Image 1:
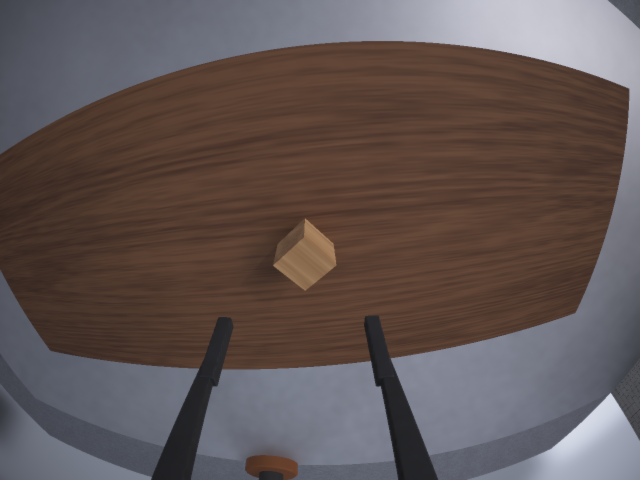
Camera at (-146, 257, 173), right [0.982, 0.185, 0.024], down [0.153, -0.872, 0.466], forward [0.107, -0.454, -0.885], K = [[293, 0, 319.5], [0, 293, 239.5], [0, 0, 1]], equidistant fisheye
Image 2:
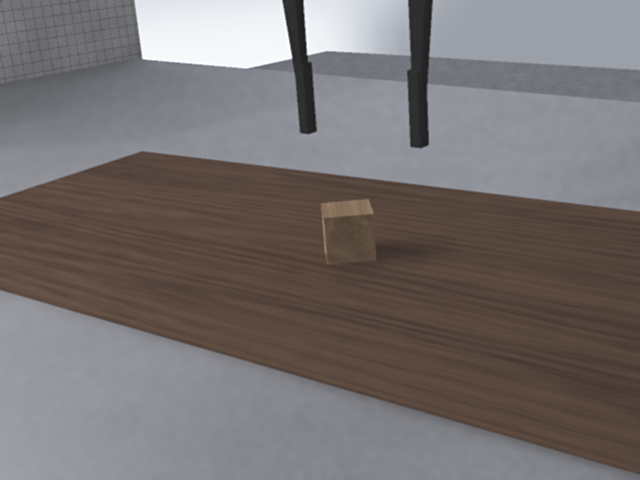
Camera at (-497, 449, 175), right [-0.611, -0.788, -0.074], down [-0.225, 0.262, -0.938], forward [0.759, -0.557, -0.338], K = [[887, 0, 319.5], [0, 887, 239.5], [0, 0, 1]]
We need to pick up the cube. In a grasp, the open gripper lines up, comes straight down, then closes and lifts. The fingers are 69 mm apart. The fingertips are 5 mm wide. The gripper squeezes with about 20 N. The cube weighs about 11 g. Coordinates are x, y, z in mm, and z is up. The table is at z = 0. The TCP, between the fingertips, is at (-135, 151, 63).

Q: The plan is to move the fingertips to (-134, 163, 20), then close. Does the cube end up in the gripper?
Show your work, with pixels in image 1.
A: Open fingertips: (249, 260) and (361, 258)
Their height above the table: 20 mm
Way in: clear.
The fingers overlap it by 7 mm from their tips.
Width at the pads: 37 mm
Once gripped, the pads press on it head-on.
Weight: about 11 g
Center of mass: (305, 254), 1 mm horizontally from the middle of where it's gripped
The pads can hold that.
Answer: Yes.
